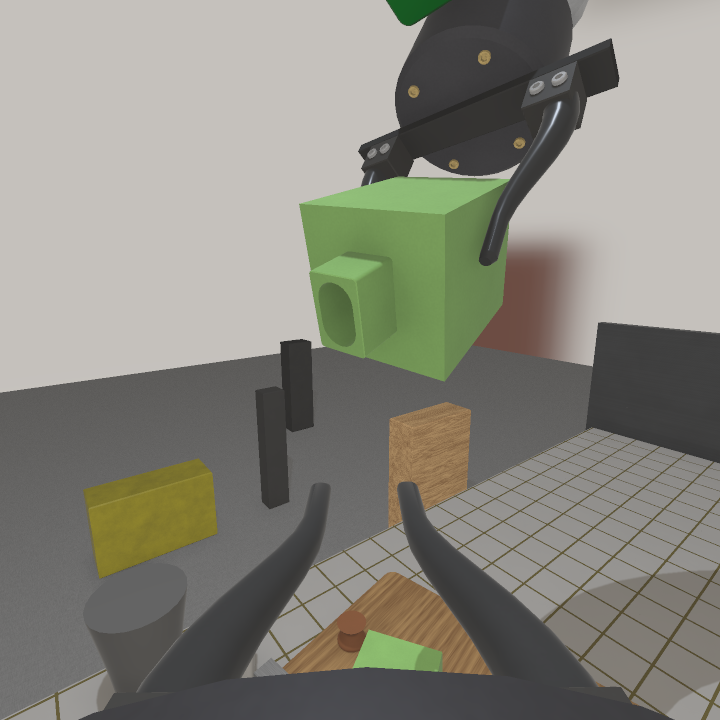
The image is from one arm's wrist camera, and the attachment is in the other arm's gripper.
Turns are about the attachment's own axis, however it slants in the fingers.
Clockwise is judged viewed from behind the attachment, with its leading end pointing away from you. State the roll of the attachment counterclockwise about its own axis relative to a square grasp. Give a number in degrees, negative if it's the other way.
15

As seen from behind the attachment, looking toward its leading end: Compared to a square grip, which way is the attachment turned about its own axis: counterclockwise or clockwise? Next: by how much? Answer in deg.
15° counterclockwise

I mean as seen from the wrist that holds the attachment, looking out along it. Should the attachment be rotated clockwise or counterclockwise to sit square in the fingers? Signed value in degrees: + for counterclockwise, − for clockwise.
-15
